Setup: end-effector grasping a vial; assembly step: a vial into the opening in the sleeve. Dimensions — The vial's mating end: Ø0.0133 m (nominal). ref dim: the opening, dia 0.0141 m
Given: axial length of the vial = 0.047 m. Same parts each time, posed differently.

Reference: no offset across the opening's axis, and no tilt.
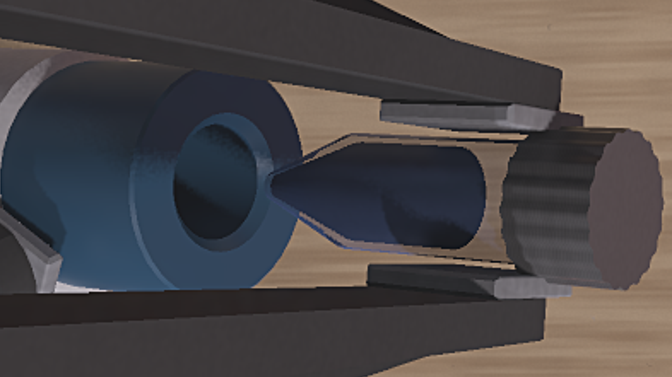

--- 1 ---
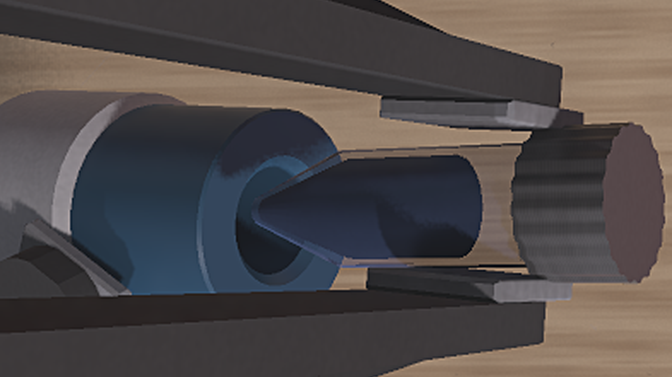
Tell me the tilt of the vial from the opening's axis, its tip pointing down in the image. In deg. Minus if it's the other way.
5

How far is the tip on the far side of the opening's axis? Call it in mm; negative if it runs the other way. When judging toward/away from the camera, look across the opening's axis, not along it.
-14.9

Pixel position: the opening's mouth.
[281, 220]

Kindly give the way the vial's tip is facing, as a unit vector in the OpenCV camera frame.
[-0.92, 0.04, 0.39]

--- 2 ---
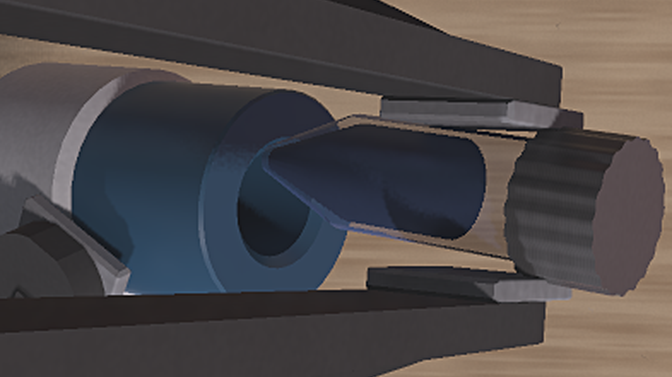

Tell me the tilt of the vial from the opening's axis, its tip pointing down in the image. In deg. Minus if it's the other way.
-3

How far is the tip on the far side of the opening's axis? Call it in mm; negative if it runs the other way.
-12.5

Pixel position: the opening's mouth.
[283, 202]

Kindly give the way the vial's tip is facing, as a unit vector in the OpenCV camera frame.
[-0.89, -0.11, 0.44]

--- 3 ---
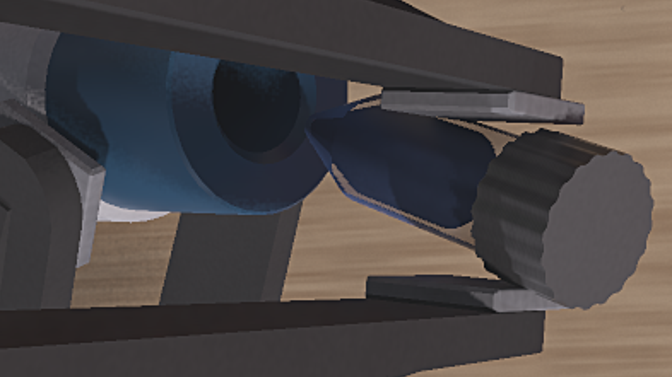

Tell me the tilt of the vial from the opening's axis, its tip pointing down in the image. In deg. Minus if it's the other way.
-13

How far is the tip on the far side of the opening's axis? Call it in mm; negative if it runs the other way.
5.4

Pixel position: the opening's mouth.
[266, 94]

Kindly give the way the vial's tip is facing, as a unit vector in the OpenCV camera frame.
[-0.74, -0.22, 0.63]

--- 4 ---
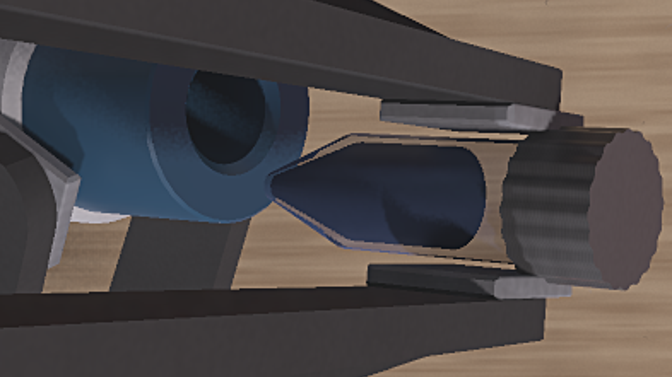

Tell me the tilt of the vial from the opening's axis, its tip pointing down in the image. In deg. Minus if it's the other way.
0

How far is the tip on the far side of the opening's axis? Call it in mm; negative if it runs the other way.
-6.7

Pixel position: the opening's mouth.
[235, 109]

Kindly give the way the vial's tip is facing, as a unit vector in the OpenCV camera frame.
[-0.88, -0.03, 0.47]

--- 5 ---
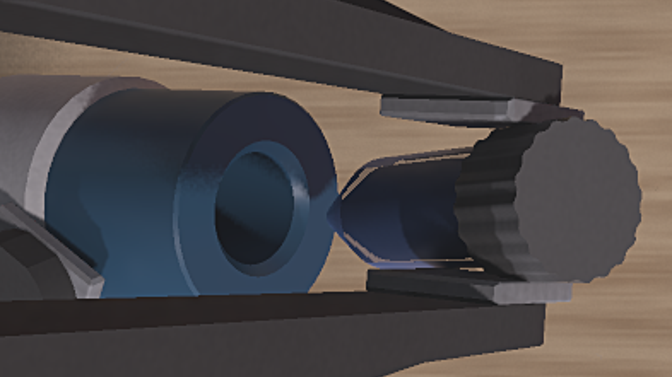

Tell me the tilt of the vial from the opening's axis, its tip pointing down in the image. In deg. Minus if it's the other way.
4

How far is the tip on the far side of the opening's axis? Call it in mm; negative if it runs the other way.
5.8

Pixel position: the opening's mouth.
[263, 208]

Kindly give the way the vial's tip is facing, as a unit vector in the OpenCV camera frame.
[-0.66, 0.09, 0.74]

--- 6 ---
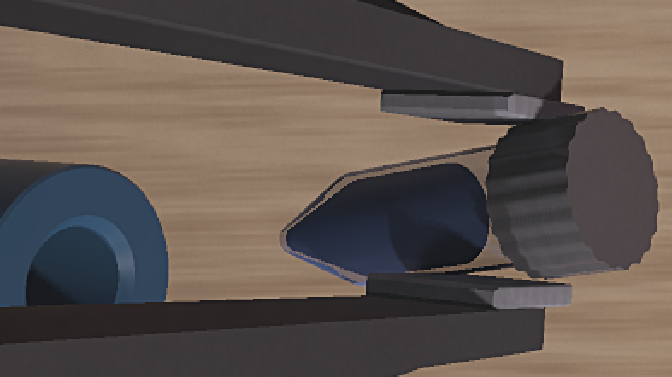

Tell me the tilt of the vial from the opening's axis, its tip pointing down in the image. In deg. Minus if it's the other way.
10

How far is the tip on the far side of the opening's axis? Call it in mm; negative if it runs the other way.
9.7

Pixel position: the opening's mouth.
[82, 285]

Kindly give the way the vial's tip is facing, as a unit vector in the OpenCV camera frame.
[-0.83, 0.16, 0.54]

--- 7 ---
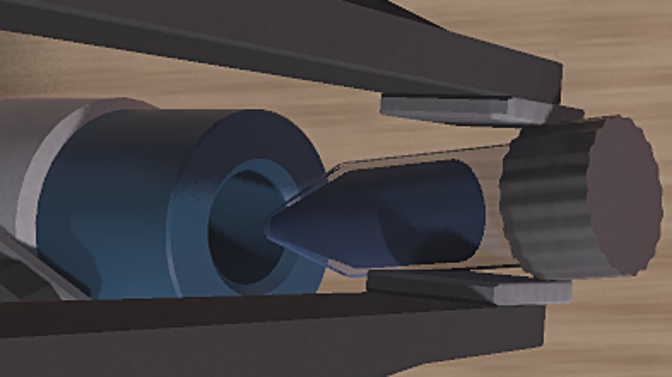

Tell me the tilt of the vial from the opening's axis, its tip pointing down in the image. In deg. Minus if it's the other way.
6

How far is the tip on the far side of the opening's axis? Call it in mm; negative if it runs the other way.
-3.6

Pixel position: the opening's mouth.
[258, 227]

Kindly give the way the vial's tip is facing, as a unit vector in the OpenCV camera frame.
[-0.88, 0.11, 0.46]
